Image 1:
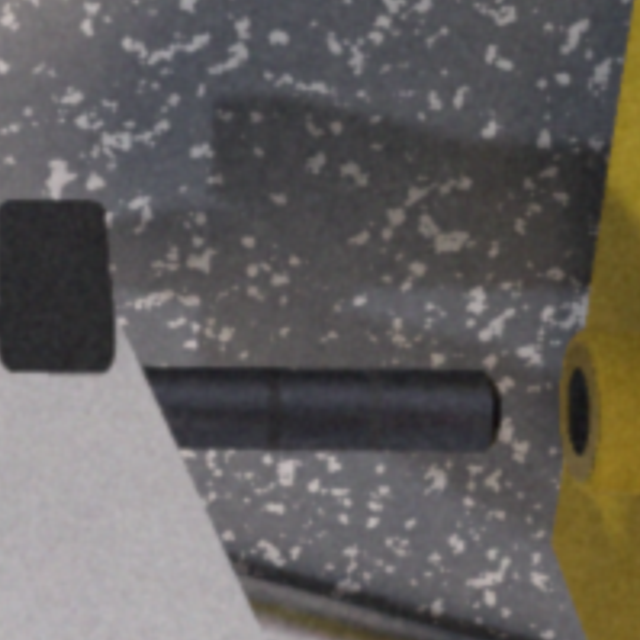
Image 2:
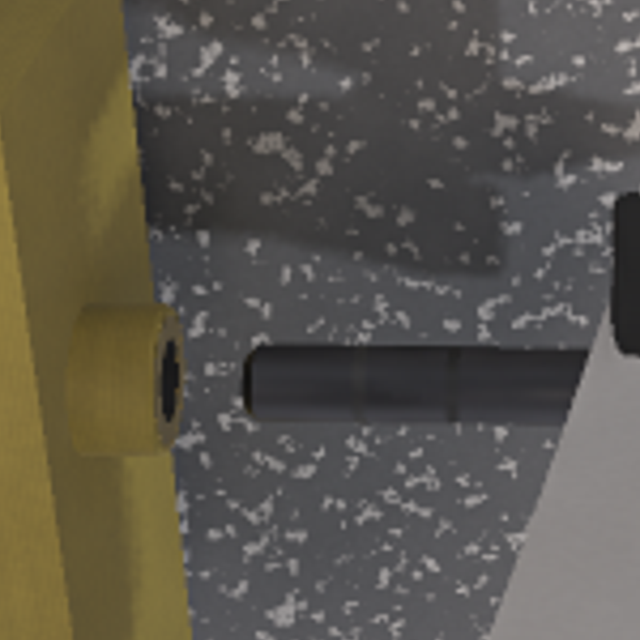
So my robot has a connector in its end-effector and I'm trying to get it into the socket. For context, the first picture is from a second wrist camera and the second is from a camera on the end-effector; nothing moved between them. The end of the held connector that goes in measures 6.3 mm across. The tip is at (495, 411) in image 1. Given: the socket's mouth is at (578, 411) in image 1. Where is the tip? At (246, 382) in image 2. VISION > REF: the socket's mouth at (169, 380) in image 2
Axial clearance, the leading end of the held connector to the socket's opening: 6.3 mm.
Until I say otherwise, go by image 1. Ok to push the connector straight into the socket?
Yes. It's lined up and straight, so slide it straight in.
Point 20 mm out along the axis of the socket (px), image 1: (313, 408)
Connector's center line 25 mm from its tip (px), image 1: (164, 407)
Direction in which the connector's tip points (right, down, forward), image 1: [1.00, 0.01, -0.03]
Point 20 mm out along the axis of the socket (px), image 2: (414, 383)
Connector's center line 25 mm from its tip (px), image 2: (553, 386)
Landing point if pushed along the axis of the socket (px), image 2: (169, 381)
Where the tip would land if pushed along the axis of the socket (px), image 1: (579, 412)
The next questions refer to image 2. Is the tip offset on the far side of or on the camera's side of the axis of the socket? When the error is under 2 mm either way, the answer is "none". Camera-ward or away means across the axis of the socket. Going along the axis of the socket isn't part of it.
none
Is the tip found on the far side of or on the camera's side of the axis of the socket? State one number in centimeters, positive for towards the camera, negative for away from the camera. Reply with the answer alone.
0.01
